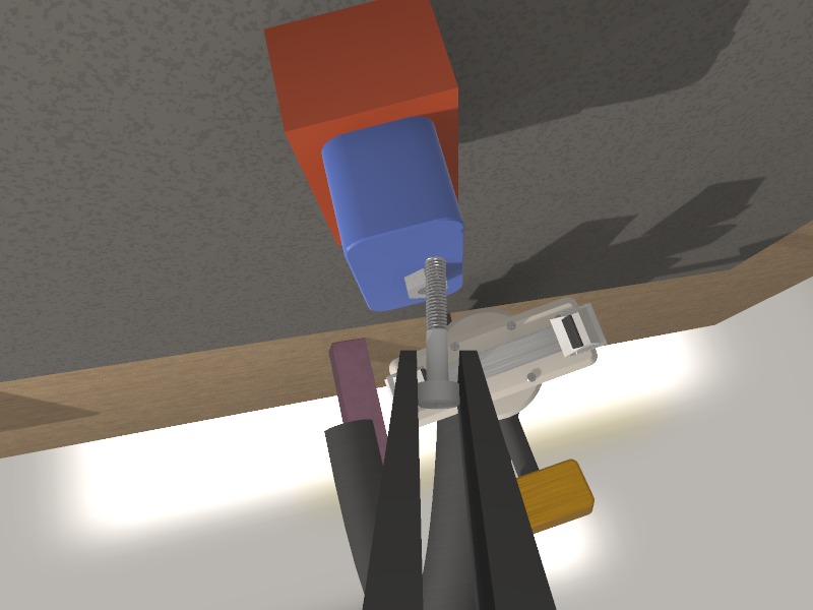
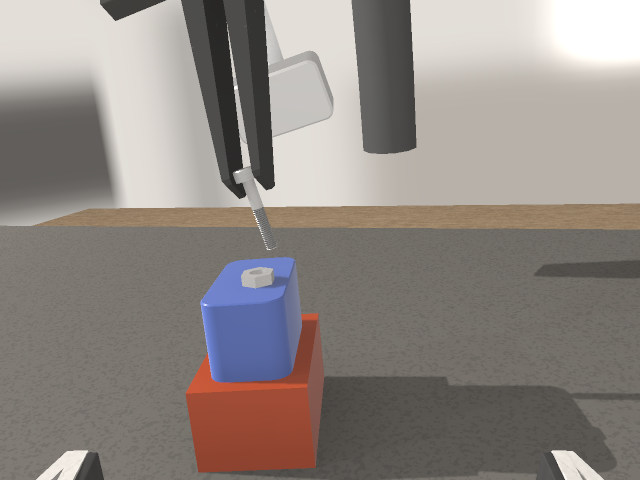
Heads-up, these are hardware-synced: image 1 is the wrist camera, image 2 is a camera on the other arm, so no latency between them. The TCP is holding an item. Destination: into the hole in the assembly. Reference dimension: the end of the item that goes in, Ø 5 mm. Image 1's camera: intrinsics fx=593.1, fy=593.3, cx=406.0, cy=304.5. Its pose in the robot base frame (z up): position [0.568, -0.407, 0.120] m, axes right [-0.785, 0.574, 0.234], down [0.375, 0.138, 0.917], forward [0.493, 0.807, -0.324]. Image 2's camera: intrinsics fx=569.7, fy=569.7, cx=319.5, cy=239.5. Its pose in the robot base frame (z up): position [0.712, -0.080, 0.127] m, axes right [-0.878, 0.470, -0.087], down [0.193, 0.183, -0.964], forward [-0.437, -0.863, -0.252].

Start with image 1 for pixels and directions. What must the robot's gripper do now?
Swing the item's tail end 13° right, pivoting on its leading end. Move the item 3.8 mm left and 24.5 mm to the far side. Then slide it straight in.
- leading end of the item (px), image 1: [435, 260]
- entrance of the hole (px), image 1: [427, 289]
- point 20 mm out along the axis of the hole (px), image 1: [446, 358]
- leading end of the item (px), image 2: [272, 248]
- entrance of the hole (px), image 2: [257, 272]
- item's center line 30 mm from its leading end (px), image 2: [247, 178]
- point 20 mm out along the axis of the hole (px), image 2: [251, 219]
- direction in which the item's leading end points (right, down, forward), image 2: [0.32, 0.92, 0.22]
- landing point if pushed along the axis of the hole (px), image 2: [273, 253]
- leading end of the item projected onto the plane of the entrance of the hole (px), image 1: [433, 252]
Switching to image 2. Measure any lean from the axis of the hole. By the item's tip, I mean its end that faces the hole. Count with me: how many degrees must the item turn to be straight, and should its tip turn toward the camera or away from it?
3 degrees, away from the camera.
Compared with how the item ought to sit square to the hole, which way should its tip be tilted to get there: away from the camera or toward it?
Away from the camera
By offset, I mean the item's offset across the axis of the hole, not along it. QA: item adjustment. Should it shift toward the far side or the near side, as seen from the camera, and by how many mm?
Near side, 23.8 mm
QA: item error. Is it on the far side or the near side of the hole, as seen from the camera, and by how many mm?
Far side, 23.8 mm
